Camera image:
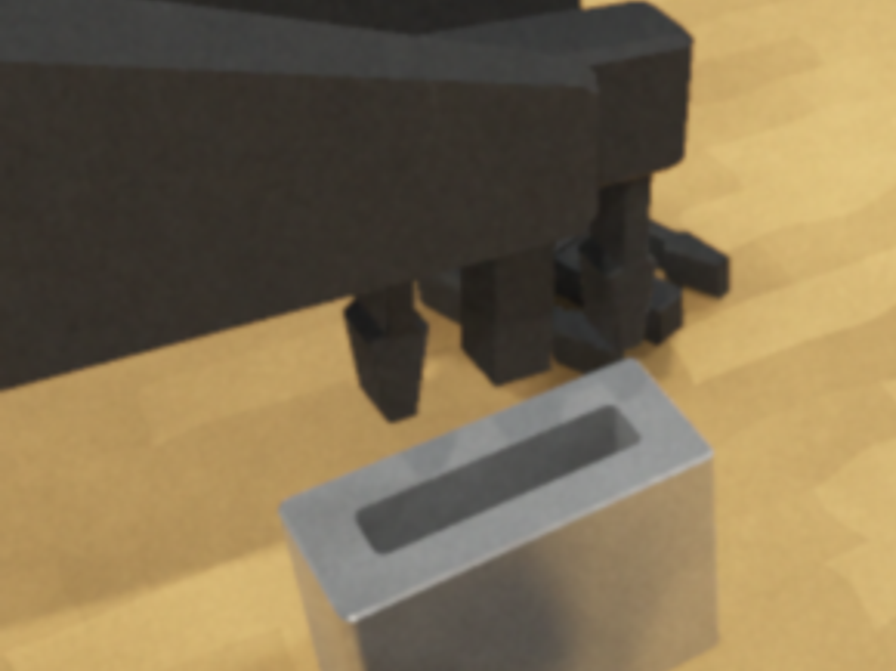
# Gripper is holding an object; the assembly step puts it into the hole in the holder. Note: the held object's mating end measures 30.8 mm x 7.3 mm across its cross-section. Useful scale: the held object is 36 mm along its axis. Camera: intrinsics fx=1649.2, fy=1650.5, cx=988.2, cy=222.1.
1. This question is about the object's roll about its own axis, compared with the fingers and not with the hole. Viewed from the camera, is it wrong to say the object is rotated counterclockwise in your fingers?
No
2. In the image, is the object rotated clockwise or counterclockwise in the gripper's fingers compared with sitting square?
counterclockwise
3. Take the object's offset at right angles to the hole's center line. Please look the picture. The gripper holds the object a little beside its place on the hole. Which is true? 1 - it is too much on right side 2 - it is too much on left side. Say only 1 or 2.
1
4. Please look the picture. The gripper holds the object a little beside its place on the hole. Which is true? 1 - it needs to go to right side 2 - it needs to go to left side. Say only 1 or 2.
2
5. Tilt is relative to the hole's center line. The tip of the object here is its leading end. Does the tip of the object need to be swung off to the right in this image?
Yes.
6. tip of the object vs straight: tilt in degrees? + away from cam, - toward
-5.0°
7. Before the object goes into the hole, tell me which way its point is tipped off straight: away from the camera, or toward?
Toward
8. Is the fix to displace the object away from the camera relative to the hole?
Yes
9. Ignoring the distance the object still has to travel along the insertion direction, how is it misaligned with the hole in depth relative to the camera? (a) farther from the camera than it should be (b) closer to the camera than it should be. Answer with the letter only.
b
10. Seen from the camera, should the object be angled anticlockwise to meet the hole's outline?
No
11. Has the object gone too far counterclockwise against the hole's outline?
Yes
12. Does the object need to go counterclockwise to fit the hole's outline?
No
